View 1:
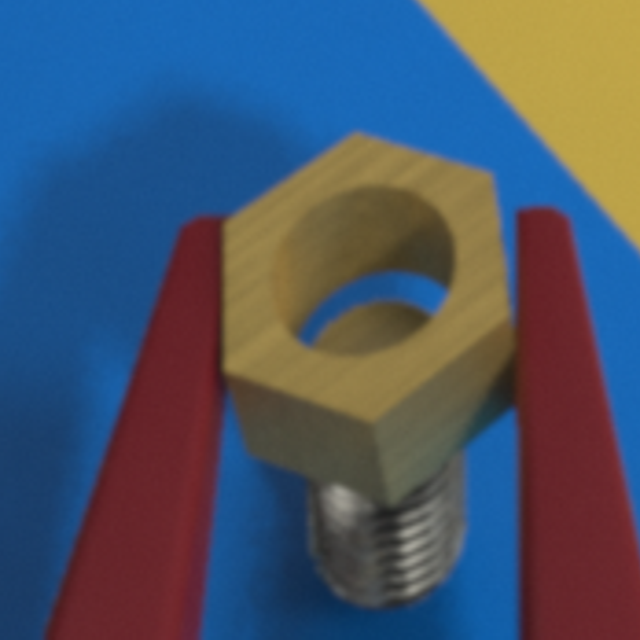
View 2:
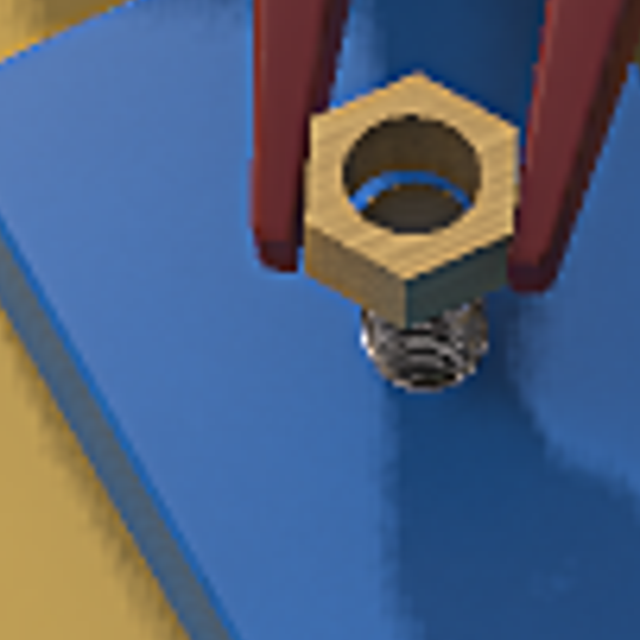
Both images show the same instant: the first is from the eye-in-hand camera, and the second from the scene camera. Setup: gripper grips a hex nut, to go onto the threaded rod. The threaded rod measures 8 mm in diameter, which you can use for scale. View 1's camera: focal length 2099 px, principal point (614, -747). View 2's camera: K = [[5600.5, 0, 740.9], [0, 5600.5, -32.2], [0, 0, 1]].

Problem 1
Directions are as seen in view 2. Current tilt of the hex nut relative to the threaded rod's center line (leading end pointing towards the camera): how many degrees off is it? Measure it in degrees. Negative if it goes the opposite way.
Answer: -2
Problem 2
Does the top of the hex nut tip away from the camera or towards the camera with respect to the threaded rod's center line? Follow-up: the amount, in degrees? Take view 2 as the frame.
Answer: towards, 2 deg
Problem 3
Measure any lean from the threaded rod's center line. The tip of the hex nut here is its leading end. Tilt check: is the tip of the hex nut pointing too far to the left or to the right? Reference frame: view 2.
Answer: left
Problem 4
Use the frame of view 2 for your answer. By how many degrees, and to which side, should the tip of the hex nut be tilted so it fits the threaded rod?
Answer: 5° to the right
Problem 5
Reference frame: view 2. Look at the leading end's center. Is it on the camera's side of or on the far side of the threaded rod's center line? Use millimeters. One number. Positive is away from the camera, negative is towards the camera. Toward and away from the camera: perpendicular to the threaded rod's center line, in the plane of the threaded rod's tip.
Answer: -0.3
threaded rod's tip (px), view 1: (381, 371)
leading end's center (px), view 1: (381, 355)
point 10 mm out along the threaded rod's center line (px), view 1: (376, 240)
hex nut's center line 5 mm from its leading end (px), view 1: (368, 291)
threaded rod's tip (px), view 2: (411, 232)
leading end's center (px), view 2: (409, 229)
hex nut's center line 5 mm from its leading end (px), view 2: (411, 189)
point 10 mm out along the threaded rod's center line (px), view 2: (399, 149)
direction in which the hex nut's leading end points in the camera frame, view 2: [-0.07, 0.54, 0.84]
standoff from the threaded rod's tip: 0.8 mm
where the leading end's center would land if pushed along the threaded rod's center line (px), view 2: (410, 236)
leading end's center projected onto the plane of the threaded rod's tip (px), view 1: (382, 365)
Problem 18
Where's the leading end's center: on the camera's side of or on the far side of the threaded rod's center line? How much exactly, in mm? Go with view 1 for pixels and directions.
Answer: far side, 0.3 mm
